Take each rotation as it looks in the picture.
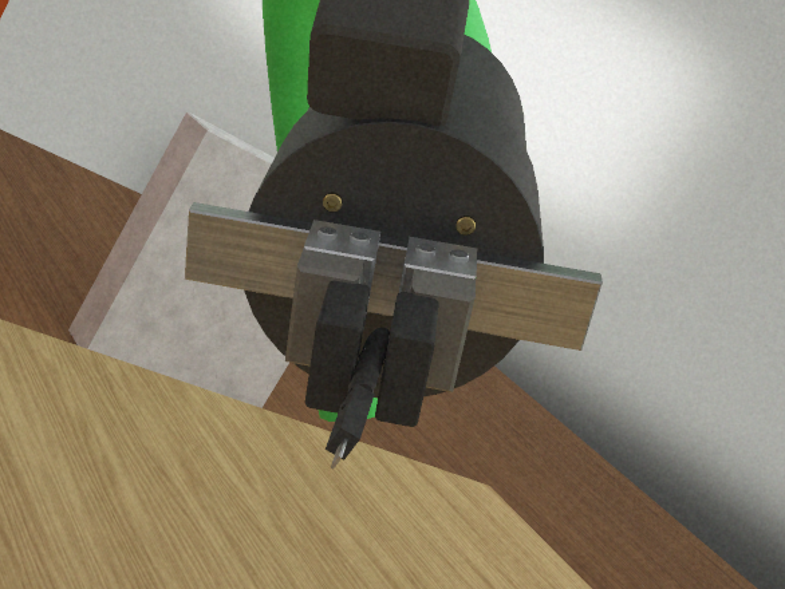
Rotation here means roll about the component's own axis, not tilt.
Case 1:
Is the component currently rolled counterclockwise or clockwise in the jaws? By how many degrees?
21 deg clockwise
